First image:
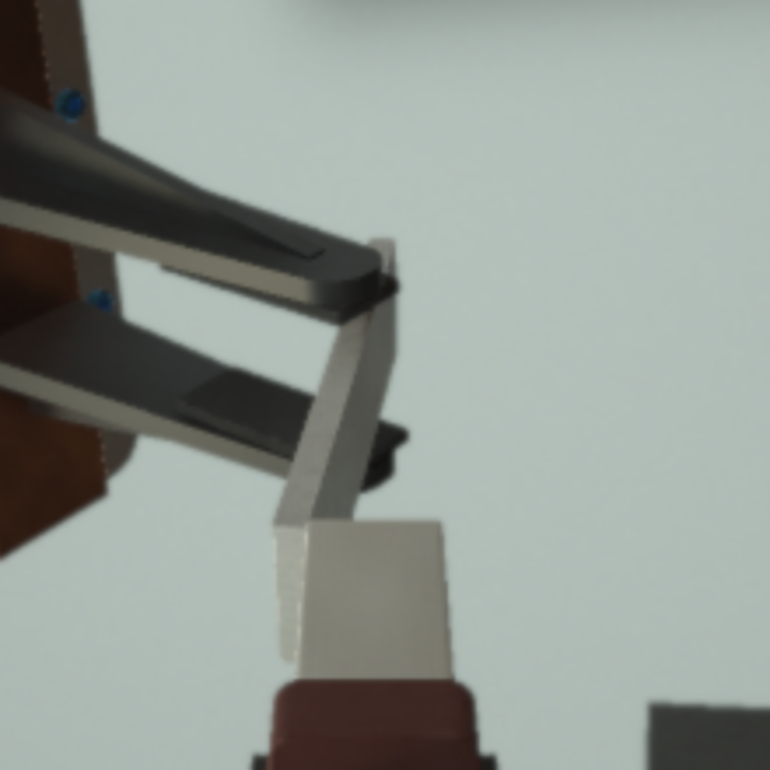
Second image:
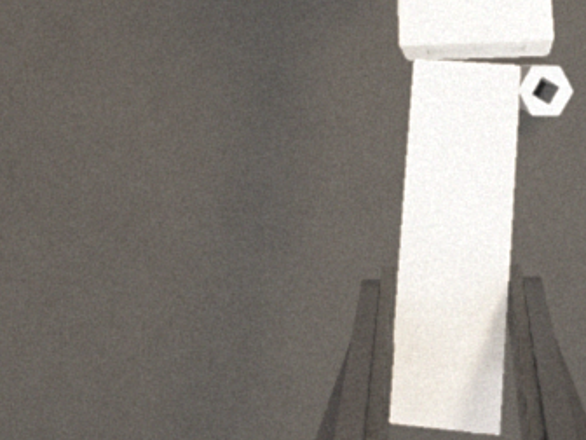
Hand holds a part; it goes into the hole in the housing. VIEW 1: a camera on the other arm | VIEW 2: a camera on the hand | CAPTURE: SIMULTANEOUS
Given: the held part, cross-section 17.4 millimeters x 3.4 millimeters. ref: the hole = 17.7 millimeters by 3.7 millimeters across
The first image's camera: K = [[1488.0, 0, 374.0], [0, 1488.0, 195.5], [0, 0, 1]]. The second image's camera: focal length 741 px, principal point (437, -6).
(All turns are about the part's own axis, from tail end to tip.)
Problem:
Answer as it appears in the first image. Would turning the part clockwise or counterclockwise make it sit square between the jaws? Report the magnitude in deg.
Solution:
Counterclockwise, 4°
